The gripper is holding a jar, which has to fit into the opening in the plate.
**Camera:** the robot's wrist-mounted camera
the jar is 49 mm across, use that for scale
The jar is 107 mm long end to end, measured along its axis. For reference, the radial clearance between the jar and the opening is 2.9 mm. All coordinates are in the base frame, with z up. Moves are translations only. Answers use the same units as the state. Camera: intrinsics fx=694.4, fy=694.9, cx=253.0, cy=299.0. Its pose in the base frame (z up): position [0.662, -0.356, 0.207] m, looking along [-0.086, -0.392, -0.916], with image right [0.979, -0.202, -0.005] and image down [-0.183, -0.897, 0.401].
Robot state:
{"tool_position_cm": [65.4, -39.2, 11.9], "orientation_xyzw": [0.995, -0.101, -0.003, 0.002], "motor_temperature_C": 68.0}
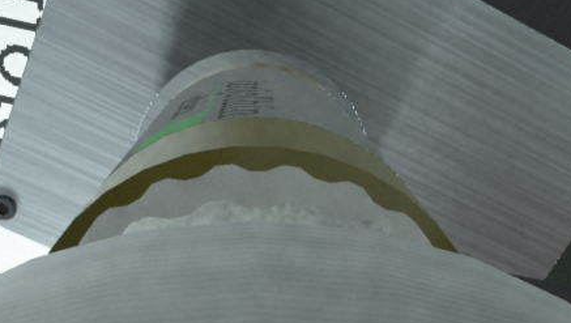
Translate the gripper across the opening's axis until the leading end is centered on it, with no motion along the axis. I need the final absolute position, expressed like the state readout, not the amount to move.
[65.3, -39.2, 11.9]
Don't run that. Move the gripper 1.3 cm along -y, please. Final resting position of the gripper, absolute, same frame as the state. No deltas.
[65.4, -40.5, 11.9]
